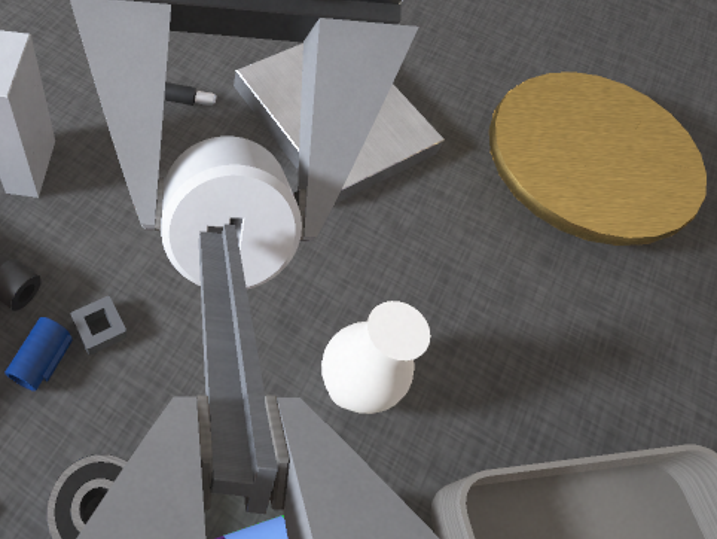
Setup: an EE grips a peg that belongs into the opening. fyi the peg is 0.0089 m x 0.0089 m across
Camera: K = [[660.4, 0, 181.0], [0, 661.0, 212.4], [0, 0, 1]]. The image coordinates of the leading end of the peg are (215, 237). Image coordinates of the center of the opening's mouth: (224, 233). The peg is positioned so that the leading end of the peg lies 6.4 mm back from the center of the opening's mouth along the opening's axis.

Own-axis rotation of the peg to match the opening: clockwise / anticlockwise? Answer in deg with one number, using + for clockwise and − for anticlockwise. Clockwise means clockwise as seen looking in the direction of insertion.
-3
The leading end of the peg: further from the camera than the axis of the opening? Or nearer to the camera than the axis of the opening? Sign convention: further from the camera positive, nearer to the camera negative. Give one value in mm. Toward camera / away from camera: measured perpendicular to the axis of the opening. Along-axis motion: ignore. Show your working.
Tip at (215, 237), opening at (224, 233)
Gap along the axis ≈ 6.4 mm
Pushed straight in, it lands at (214, 227)
Its miss has a component of 6.9 px nearer to the camera
Scale that way ≈ 3.28 px/mm
Offset = 6.9 / 3.28 = 2.1 mm
Answer: -2.1
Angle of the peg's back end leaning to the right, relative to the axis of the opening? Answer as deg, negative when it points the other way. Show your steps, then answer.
Tip at (215, 237)
50 mm back along its center line: (227, 347)
If it were straight, that would be at (230, 350)
The difference has a component of 2.8 px to the left
At about 5.1 px/mm, that's 2.8 / 5.1 = 0.5 mm
Its back end leans asin(0.5 / 50) = 1° that way, so its tip points to the right
Answer: -1
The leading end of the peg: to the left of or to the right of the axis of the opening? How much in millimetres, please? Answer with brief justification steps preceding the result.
Tip at (215, 237), opening at (224, 233)
Gap along the axis ≈ 6.4 mm
Pushed straight in, it lands at (214, 227)
Its miss has a component of 8.9 px to the left
Scale that way ≈ 3.64 px/mm
Offset = 8.9 / 3.64 = 2.4 mm
Answer: Left, 2.4 mm
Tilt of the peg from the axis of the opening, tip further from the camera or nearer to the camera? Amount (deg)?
Further, 1 deg
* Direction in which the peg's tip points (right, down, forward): [0.00, -0.40, 0.92]
